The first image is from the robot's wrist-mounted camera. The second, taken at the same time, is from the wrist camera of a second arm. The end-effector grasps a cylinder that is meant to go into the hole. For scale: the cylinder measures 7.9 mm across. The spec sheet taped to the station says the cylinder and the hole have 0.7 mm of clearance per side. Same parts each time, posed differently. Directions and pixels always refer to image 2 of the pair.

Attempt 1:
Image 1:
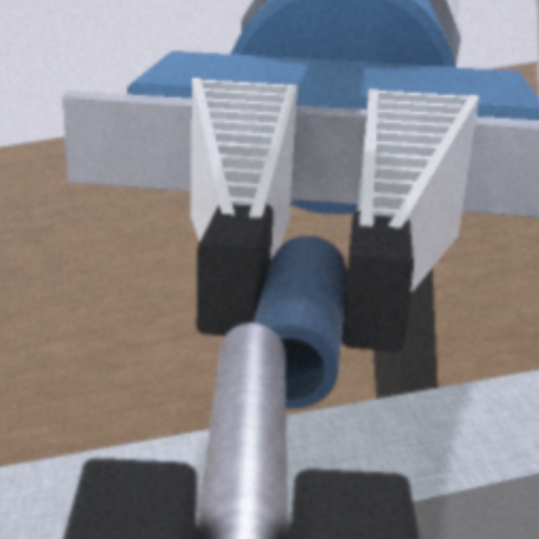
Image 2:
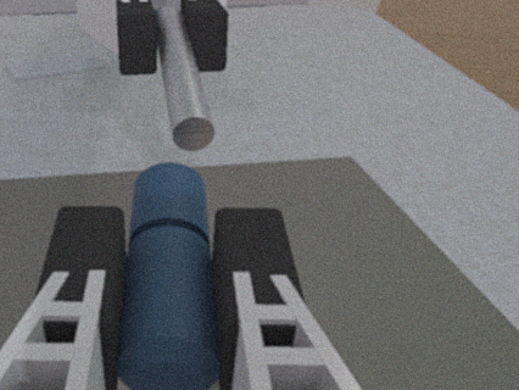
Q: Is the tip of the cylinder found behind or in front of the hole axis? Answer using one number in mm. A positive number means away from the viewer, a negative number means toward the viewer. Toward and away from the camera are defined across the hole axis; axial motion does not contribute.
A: -6

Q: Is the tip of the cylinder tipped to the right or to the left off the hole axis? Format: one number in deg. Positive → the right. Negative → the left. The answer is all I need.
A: +6

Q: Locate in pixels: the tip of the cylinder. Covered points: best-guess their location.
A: [193, 134]

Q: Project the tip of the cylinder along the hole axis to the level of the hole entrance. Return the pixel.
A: [195, 161]

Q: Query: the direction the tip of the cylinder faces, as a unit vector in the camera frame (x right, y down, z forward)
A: [0.08, 0.58, -0.81]

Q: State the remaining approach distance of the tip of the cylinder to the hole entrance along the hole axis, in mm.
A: 9 mm

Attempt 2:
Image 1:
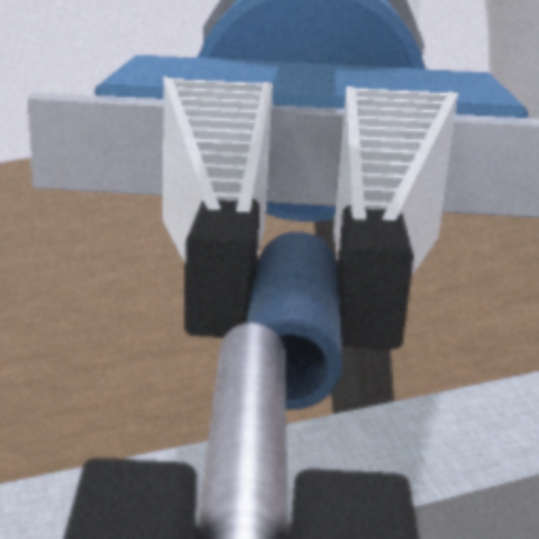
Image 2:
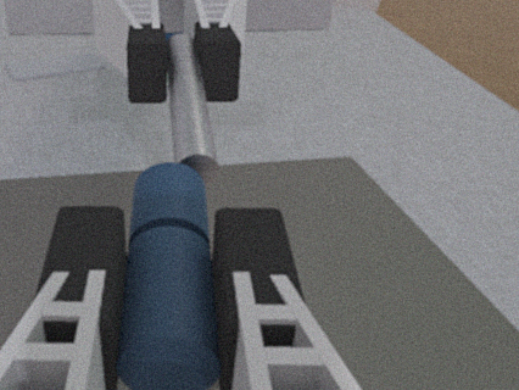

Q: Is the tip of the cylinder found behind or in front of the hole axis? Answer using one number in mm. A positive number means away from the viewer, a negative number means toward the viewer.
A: -2

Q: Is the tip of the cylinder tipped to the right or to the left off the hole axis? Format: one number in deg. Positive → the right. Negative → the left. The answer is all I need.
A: +3

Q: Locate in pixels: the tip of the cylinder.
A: [197, 171]

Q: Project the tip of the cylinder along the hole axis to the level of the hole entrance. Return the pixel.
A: [197, 178]

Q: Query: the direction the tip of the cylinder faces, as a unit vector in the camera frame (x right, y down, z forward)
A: [0.02, 0.57, -0.82]

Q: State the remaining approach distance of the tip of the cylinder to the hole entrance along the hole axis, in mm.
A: 2 mm

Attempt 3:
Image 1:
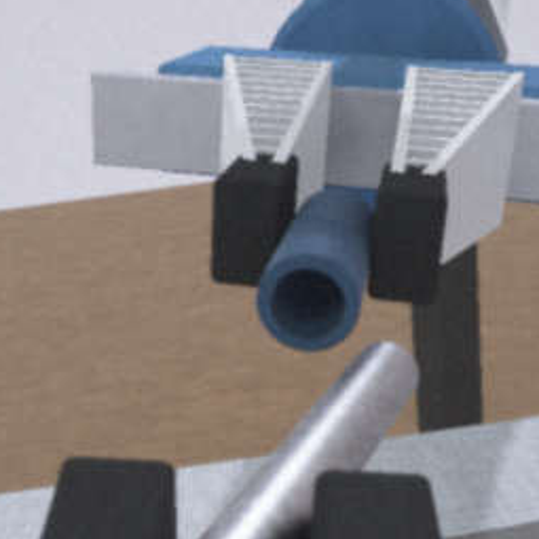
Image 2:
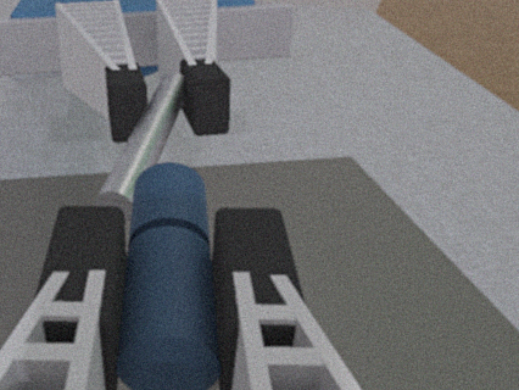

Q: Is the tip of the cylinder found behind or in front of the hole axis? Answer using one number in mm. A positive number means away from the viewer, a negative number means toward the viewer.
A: +7

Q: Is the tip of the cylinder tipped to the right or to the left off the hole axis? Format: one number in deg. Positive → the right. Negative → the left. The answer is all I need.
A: -13

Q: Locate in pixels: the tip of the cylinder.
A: [115, 207]

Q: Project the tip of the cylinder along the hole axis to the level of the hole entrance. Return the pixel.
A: [113, 217]

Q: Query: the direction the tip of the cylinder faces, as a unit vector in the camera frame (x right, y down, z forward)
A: [-0.26, 0.52, -0.81]

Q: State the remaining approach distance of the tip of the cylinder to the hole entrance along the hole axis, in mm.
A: 3 mm
